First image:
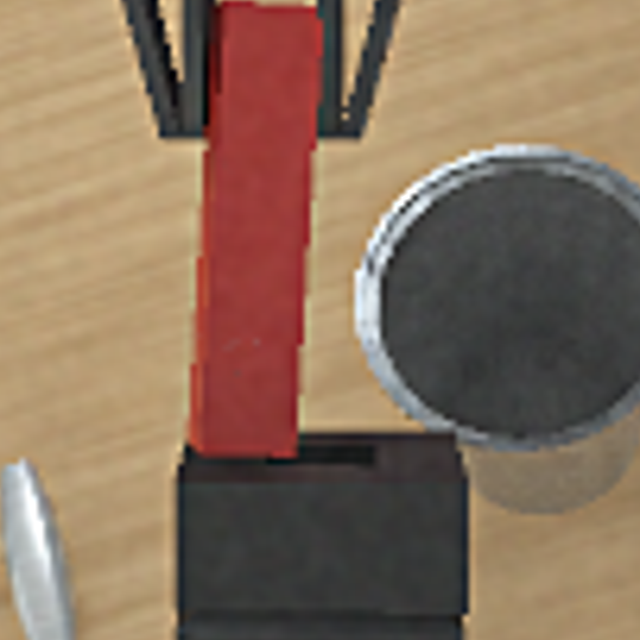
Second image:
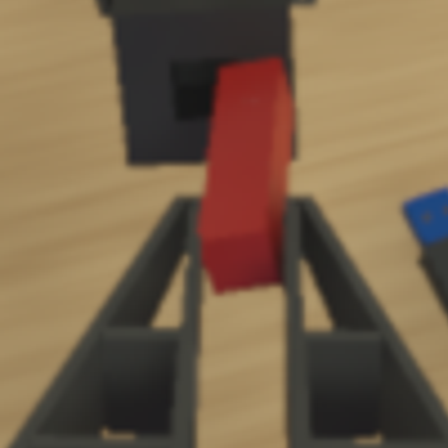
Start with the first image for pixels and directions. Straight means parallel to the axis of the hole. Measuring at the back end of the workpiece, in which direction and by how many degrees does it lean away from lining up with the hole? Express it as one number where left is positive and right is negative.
-3.4°

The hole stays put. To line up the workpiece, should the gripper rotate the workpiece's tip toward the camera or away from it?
Rotate the tip 2.6° away from the camera.

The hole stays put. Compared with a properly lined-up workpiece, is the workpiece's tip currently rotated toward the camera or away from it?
The tip is rotated 2.6° toward the camera.

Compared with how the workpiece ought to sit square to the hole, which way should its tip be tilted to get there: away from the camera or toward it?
Away from the camera

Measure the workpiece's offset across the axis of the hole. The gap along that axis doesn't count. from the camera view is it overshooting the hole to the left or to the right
to the left

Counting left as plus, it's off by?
7 mm

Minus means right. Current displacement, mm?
7 mm
